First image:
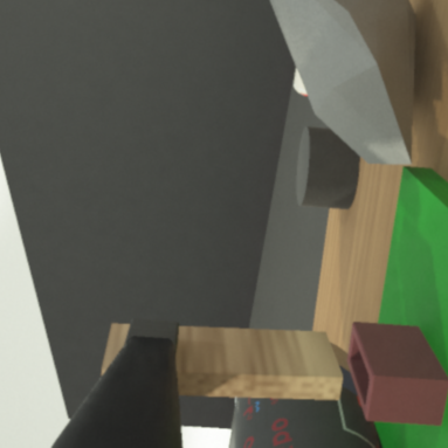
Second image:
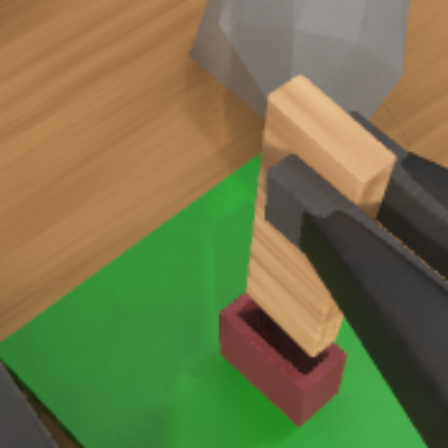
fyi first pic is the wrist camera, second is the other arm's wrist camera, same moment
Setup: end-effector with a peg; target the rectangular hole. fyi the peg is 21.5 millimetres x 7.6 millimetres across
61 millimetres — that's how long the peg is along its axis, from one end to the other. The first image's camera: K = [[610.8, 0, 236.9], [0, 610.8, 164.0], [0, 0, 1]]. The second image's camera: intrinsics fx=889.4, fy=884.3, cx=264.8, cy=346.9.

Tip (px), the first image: (331, 363)
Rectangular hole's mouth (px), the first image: (358, 367)
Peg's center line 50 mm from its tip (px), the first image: (149, 357)
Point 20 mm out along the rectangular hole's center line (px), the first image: (287, 362)
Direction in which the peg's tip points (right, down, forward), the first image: [0.99, 0.06, 0.10]
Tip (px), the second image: (290, 314)
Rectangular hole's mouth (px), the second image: (282, 332)
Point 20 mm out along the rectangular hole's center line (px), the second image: (286, 284)
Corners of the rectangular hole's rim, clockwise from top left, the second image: (235, 312), (261, 291), (330, 352), (304, 375)
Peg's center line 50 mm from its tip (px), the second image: (321, 172)
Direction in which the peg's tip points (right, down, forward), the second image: [-0.08, 0.44, 0.90]
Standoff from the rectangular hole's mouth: 8 mm
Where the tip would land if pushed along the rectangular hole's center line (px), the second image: (288, 332)
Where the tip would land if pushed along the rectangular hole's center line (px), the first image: (359, 365)

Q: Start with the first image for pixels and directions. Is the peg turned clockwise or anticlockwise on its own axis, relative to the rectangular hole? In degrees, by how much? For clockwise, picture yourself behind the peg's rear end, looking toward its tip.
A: Clockwise, 2 degrees

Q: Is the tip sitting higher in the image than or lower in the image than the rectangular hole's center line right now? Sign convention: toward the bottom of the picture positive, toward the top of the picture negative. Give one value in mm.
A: 0

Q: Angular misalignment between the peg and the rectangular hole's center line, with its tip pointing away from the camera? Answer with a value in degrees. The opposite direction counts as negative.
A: +3

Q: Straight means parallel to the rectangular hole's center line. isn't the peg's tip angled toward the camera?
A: no

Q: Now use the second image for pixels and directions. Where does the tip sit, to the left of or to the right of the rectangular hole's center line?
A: Right

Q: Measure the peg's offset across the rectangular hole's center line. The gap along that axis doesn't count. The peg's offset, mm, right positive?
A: 1 mm
